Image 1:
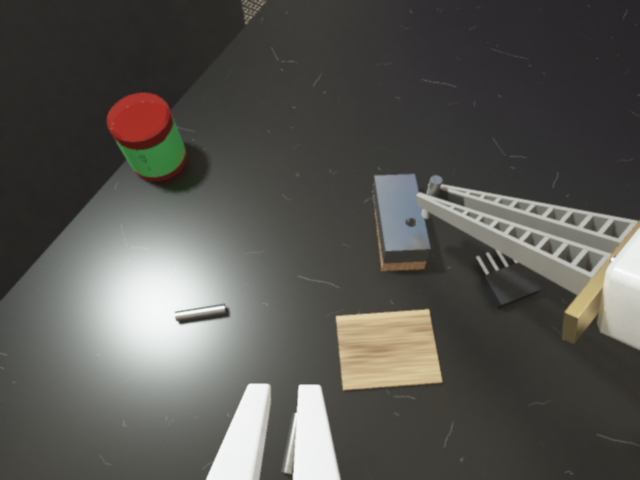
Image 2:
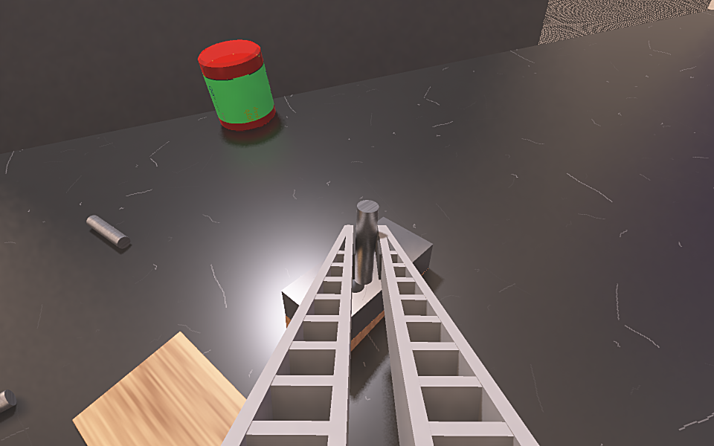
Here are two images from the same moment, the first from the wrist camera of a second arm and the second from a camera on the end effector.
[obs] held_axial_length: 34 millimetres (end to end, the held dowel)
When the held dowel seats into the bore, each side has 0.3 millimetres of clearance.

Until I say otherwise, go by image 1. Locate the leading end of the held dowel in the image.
(427, 214)
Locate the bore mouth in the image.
(411, 222)
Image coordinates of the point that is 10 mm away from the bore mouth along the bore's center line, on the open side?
(413, 213)
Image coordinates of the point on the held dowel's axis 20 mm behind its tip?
(432, 195)
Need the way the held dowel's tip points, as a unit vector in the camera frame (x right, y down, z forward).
[0.02, 0.58, 0.82]
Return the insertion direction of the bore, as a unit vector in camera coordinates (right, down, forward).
[0.01, 0.55, 0.84]
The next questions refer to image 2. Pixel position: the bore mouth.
(355, 285)
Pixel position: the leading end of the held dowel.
(363, 278)
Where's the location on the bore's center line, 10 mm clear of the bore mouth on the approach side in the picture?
(355, 269)
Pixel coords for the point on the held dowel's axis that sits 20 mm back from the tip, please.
(365, 238)
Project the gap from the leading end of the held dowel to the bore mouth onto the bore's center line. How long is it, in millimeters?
14 mm
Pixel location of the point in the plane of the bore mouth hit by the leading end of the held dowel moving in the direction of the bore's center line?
(362, 301)
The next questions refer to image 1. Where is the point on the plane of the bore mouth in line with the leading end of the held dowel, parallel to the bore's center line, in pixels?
(423, 226)
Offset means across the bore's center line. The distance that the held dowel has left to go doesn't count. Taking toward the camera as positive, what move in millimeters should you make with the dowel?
-1 mm
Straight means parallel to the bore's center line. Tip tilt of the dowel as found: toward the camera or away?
As found, the tip is tilted 2° toward the camera.
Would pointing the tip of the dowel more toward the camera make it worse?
Yes
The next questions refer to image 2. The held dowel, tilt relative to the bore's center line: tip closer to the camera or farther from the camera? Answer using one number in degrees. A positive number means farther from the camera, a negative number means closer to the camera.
-2
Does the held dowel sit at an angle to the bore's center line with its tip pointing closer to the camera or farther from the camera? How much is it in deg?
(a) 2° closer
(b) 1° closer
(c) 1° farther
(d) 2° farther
a
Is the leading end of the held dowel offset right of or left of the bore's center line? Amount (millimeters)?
3 mm right
